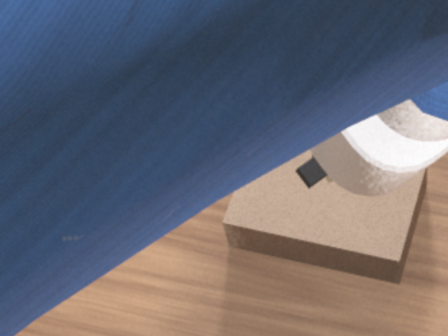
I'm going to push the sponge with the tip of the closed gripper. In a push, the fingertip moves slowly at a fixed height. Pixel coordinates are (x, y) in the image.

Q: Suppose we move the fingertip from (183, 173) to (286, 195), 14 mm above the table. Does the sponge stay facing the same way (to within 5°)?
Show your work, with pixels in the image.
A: In the image, it goes mostly right.
The center of mass is at (327, 204).
The push's line passes through the center of mass.
Pushing right, through the center of mass, slides it with almost no turn.
Answer: Yes.
